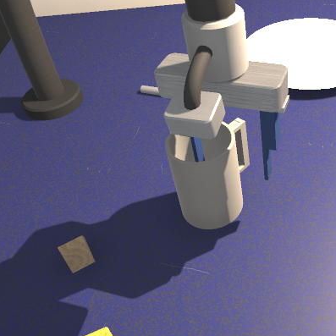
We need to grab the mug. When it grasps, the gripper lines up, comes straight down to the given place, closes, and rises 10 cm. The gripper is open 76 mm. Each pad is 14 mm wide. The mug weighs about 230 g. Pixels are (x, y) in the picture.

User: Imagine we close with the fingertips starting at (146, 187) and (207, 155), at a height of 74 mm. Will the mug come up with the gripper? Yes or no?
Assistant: Yes
